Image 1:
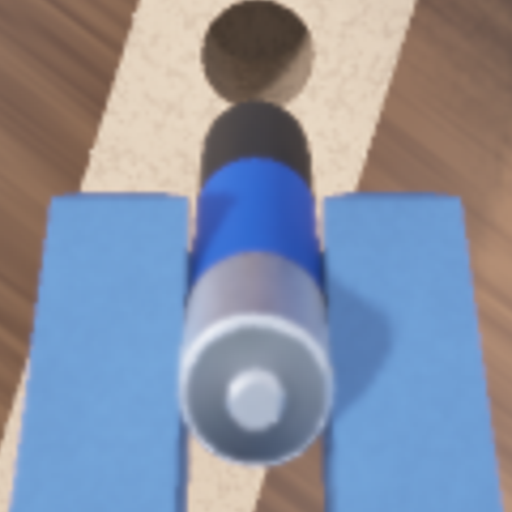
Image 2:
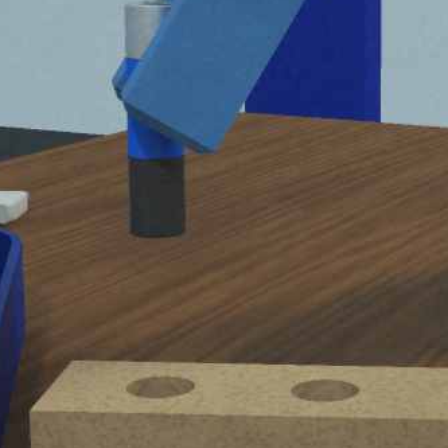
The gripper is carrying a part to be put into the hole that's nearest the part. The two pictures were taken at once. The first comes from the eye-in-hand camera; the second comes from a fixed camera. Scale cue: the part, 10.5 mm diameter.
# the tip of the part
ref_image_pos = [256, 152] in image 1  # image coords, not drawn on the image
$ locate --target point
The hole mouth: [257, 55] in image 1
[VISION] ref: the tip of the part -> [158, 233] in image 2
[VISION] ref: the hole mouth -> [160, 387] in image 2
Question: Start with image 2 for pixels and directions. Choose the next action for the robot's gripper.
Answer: It's lined up and straight, so push it straight in.
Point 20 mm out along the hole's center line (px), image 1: [258, 113]
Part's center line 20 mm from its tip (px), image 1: [256, 241]
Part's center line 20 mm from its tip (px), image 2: [155, 130]
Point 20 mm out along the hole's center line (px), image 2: [158, 288]
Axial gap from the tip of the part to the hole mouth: 30.8 mm
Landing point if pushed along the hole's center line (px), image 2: [161, 387]
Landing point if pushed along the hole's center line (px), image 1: [256, 56]

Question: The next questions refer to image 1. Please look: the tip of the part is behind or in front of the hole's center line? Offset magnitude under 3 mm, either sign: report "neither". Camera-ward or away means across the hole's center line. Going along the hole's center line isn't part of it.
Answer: neither
